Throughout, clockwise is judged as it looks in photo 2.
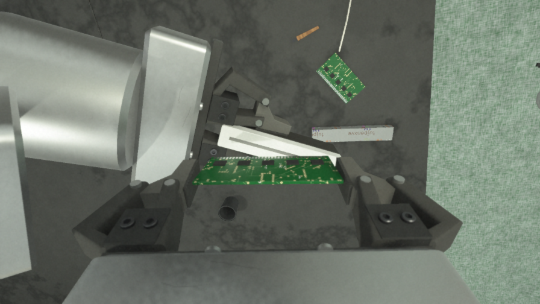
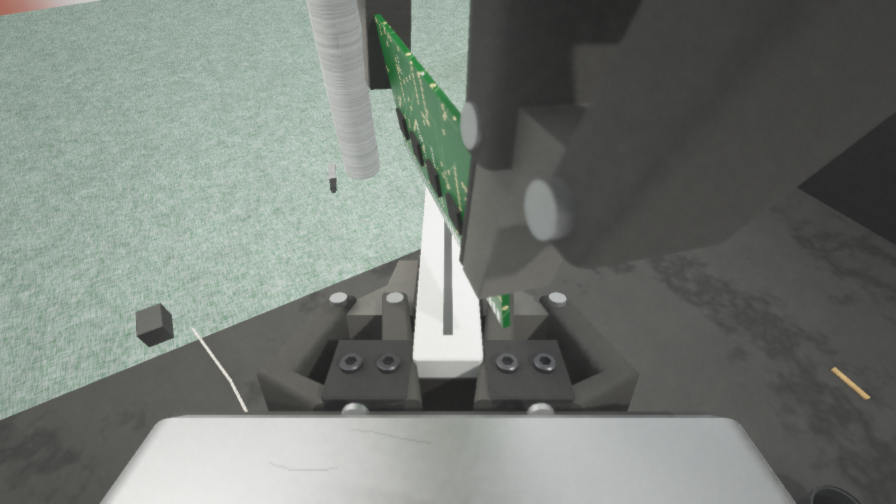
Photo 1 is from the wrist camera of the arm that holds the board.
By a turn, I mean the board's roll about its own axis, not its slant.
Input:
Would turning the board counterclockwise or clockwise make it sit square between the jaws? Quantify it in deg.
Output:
Clockwise, 1°
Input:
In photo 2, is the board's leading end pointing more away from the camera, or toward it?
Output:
Away
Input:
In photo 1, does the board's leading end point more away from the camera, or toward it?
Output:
Away
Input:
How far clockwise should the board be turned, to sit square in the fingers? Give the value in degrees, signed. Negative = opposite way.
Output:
1
